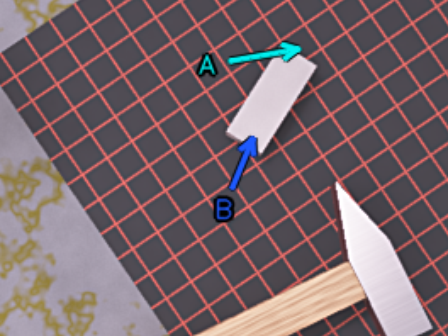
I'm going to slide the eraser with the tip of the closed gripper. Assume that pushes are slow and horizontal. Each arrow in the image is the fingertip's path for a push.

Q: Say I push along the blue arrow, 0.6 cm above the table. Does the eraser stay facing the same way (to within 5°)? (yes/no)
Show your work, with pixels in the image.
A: The push goes from (232, 187) to (252, 139).
In the image, it goes mostly up.
The center of mass is at (270, 100).
The push's line passes through the center of mass.
Pushing up, through the center of mass, slides it with almost no turn.
Answer: yes
